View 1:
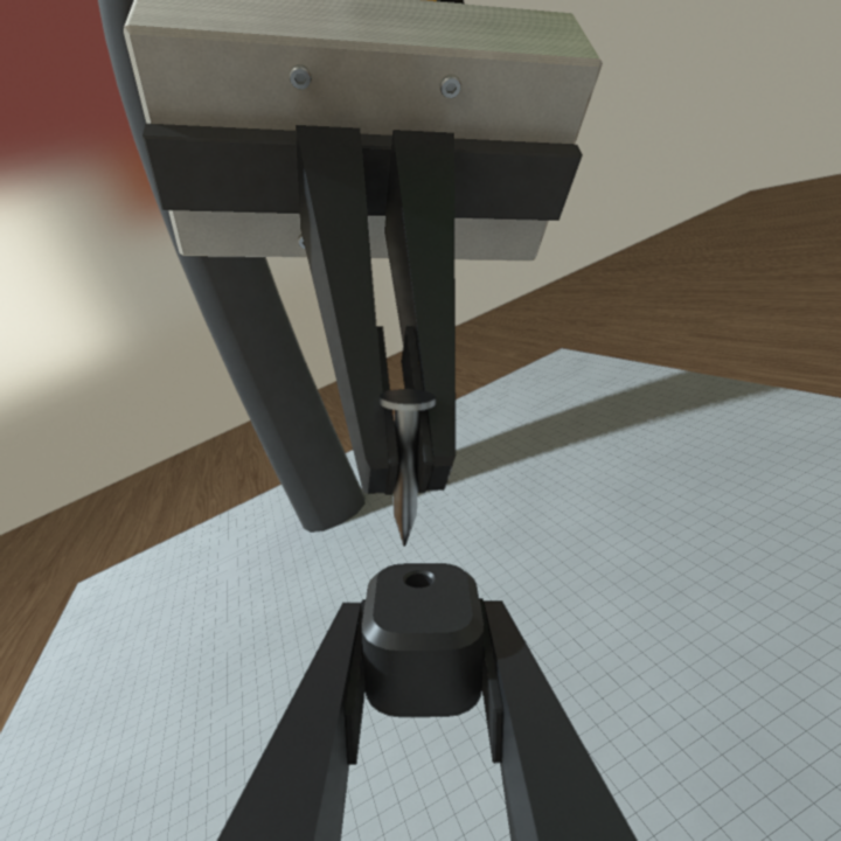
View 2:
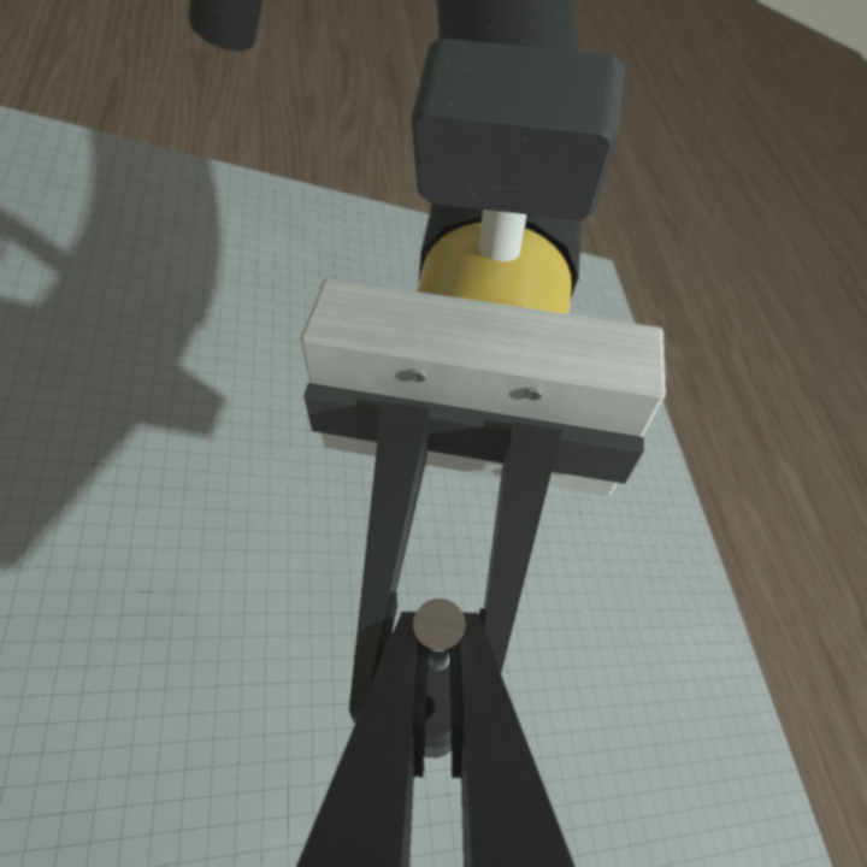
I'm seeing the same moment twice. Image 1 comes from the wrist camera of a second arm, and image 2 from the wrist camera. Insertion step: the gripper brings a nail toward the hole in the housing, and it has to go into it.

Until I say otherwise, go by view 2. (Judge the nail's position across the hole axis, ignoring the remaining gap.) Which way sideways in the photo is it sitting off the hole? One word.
right
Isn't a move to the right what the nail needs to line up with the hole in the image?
No
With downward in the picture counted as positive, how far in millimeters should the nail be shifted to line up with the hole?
+5 mm
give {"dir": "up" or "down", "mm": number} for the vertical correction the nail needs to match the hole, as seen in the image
{"dir": "down", "mm": 5}
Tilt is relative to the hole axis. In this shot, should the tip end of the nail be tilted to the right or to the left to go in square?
It should be tilted to the left.
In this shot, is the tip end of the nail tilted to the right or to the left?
It's tilted to the right.
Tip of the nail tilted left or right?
Right
